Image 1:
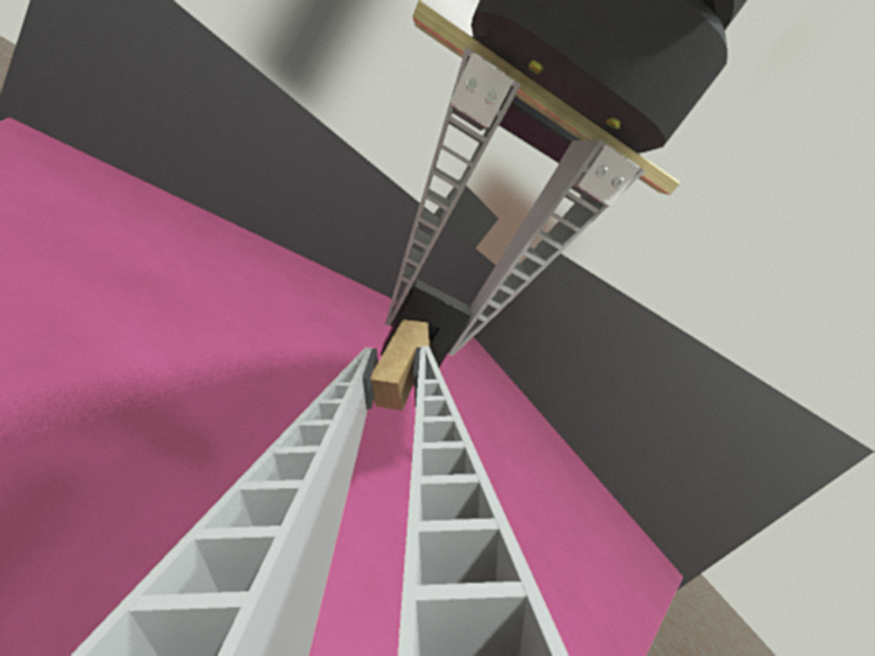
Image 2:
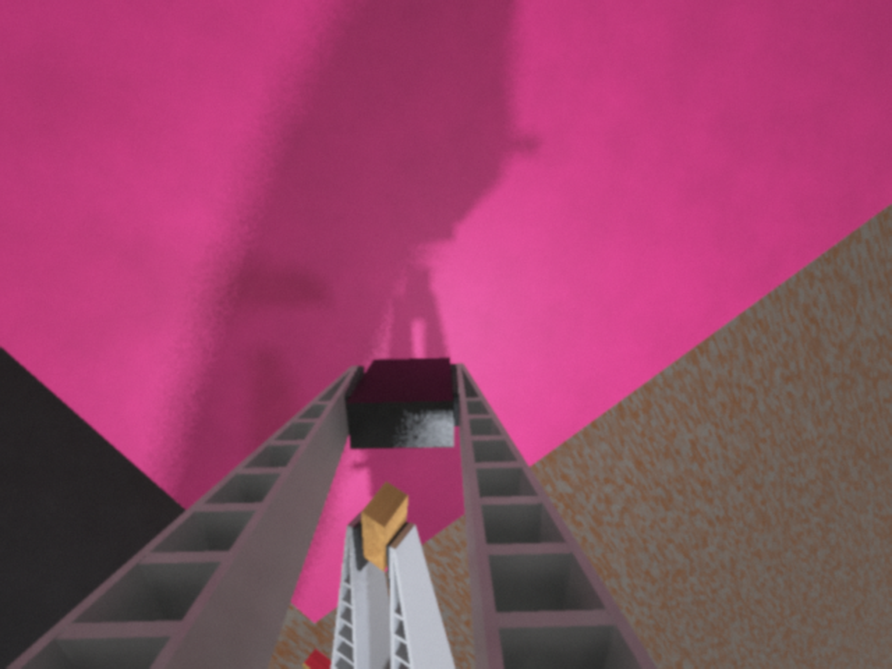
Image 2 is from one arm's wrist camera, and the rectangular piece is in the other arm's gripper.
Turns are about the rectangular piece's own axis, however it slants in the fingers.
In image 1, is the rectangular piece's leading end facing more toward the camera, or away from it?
away
